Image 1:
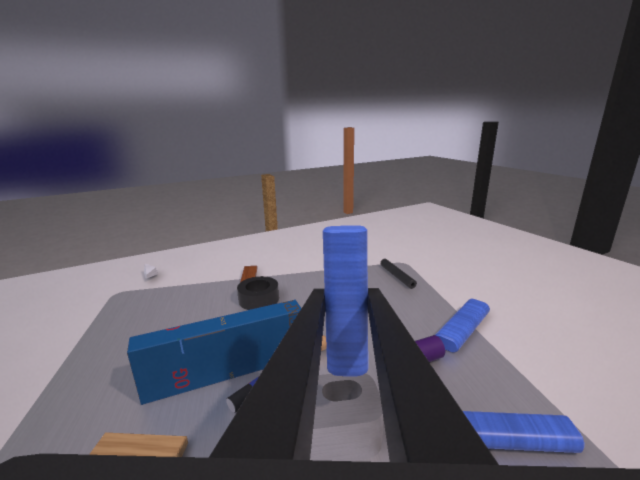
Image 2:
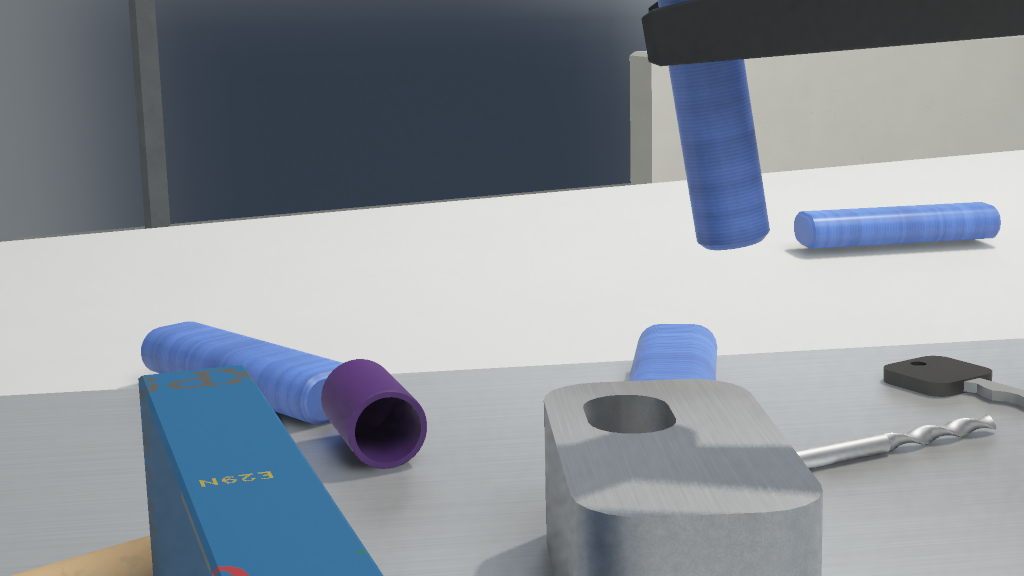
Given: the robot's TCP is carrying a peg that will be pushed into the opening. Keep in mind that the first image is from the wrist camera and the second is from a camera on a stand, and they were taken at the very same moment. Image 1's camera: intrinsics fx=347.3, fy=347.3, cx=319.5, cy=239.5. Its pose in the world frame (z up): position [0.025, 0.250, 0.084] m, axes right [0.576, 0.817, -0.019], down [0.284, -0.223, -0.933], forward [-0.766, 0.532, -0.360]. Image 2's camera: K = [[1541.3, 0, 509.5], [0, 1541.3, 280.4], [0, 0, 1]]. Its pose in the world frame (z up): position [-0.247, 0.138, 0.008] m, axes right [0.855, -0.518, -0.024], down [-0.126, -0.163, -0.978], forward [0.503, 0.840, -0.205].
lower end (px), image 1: (347, 370)
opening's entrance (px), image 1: (341, 390)
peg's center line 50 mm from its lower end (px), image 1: (345, 274)
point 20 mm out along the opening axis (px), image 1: (342, 362)
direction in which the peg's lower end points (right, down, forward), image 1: [0.03, 0.98, 0.21]
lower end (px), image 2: (734, 237)
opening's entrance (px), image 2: (628, 413)
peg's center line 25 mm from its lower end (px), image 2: (711, 93)
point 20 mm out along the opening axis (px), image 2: (627, 301)
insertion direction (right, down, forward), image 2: [0.02, 0.98, 0.20]
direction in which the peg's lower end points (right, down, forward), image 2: [0.18, 0.96, 0.21]
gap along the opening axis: 31 mm
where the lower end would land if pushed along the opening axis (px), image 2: (733, 410)
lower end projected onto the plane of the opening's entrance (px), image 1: (347, 416)

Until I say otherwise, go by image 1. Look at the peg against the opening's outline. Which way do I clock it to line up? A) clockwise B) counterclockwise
B

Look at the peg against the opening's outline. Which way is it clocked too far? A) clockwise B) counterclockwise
A

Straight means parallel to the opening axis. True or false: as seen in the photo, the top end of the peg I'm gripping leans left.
True

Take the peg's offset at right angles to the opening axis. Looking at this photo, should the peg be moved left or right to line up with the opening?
It should be moved left.

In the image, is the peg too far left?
No

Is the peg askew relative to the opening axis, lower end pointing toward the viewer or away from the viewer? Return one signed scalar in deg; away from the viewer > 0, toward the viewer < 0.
-9

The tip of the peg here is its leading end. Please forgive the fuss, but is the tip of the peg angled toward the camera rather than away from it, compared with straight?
Yes

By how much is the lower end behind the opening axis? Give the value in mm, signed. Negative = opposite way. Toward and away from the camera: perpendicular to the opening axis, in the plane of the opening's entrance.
-18

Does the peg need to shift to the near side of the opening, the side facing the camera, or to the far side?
far

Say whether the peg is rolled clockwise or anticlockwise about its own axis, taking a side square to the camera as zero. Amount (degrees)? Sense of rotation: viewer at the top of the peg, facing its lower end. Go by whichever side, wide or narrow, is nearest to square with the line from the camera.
0°

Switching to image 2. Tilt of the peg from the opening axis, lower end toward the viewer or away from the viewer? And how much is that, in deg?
away, 1°
